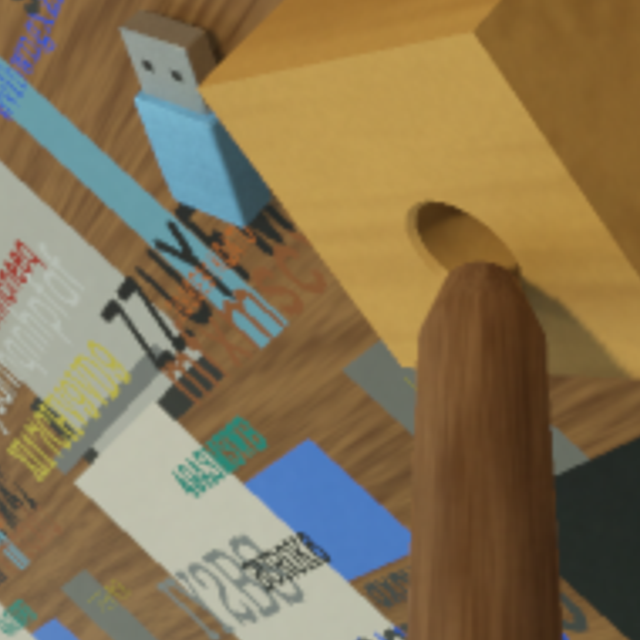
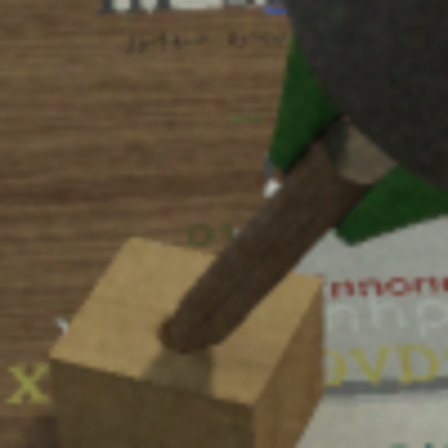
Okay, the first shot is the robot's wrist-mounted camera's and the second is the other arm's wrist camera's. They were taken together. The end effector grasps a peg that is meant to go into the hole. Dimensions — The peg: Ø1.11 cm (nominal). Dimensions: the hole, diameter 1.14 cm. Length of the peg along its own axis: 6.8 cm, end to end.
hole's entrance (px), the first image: (463, 253)
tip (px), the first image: (481, 290)
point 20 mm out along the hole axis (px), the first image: (338, 414)
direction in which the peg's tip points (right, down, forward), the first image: [0.11, -0.53, 0.84]
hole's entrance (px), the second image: (186, 330)
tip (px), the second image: (190, 332)
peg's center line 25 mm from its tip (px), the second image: (244, 273)
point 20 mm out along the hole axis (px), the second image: (180, 246)
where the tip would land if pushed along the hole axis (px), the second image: (191, 341)
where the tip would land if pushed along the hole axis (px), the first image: (493, 274)

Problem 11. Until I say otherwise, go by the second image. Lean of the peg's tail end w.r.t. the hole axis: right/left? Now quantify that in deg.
right, 24 degrees

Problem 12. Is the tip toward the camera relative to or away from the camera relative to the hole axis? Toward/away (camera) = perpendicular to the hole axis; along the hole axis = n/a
toward

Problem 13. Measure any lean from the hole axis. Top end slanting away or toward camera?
toward

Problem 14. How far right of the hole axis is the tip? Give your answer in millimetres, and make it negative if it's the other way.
0.6

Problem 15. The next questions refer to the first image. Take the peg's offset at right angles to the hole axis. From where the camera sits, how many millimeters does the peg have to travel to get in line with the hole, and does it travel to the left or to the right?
3.3 mm, to the left
